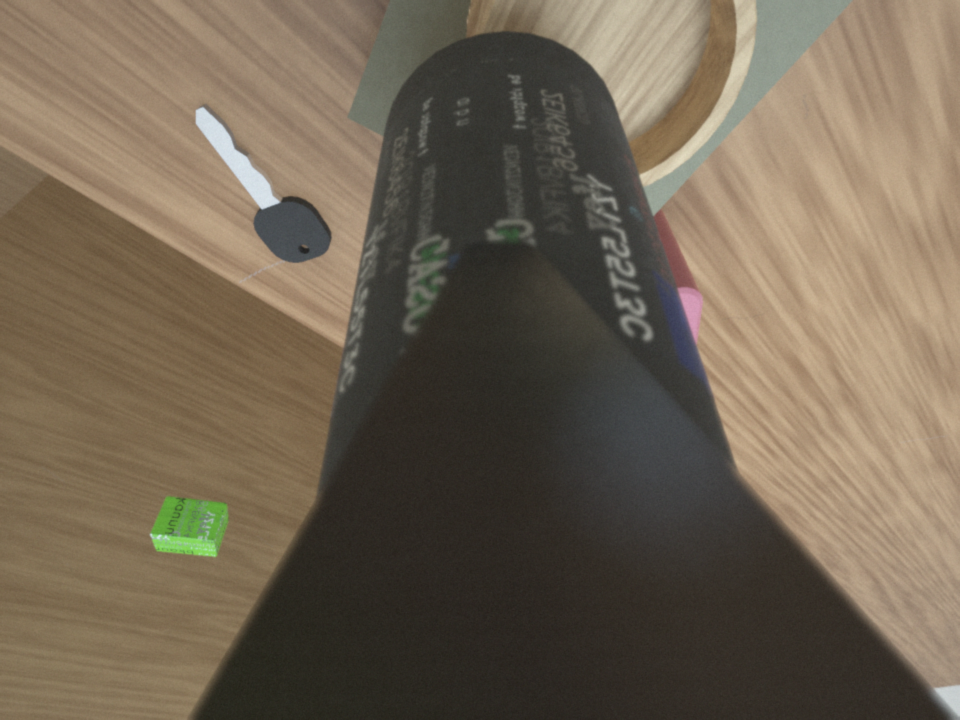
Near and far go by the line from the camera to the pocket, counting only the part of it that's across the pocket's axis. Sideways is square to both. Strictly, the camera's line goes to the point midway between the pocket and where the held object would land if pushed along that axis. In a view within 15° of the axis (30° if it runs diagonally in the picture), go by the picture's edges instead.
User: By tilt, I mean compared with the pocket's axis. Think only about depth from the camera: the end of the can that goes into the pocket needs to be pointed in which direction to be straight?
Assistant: Away from the camera
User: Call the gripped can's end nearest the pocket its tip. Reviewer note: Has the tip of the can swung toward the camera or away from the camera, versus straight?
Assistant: The tip has swung 5° toward the camera.
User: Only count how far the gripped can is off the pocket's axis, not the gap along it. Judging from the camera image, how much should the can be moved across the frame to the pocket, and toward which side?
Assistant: 23.7 mm toward the right
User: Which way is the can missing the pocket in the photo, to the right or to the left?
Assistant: It's missing it to the left.
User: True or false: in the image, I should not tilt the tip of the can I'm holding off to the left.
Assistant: False
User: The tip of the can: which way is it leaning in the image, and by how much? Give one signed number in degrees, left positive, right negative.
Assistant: -2°
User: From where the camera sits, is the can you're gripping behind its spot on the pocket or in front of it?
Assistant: Behind
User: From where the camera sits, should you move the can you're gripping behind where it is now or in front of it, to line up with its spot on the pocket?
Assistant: In front
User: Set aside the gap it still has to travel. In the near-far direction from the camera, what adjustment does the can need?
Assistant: Move it nearer the camera.
